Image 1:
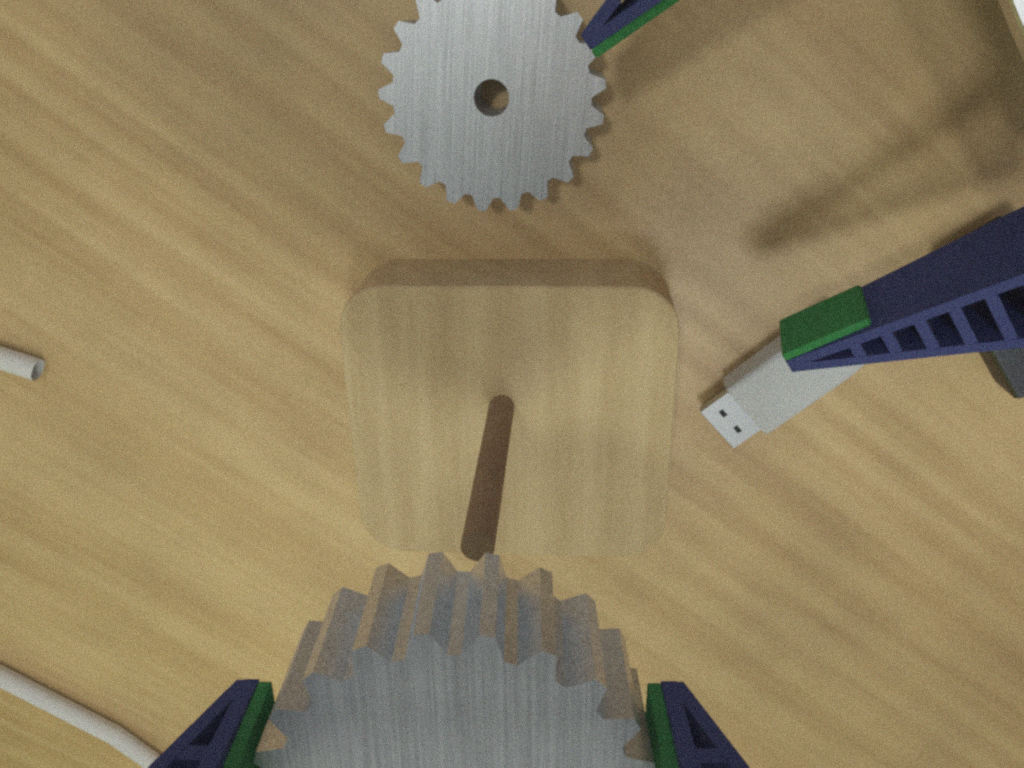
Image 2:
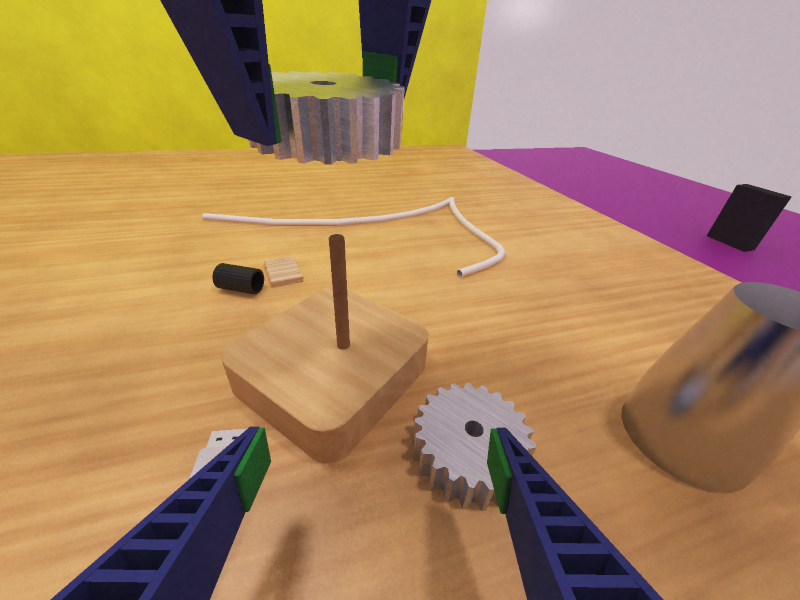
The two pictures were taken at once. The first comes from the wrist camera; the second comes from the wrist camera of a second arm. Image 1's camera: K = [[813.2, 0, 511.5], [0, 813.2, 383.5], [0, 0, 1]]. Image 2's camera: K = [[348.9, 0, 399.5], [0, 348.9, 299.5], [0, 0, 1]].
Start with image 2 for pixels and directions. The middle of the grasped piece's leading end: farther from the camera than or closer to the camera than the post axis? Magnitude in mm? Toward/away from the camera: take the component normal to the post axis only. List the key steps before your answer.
Image 2: leading end at (327, 139), post at (336, 236)
Image 1: leading end at (464, 700), post at (477, 548)
Let g be the gap along the axis, d the offset away from image 2's camera, and s the offset to the right in image 2
s ≈ -0.9 mm
In image 2 it looks 31.2 mm out along the axis: 0.91 g + 0.42 d = 31.2
In image 1 it looks 1.7 mm across the axis (right is positive): -0.57 d - 0.82 s = 1.7
Solving: g = 35.1 mm, d = -1.7 mm
Final answer: Closer, 1.7 mm
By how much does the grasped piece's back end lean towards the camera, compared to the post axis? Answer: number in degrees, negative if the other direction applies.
4
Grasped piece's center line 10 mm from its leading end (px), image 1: (458, 758)
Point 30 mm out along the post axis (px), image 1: (455, 675)
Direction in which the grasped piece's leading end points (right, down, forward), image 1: [0.01, -0.37, 0.93]
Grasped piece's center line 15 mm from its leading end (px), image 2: (323, 85)
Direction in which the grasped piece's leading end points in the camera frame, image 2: [-0.06, 0.77, 0.63]
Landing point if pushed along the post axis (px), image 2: (334, 238)
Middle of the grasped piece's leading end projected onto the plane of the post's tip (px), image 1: (487, 546)
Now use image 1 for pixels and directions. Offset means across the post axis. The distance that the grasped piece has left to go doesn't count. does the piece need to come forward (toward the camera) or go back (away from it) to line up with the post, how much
back, 0.9 mm
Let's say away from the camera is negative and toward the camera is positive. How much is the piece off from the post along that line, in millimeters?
+0.9 mm
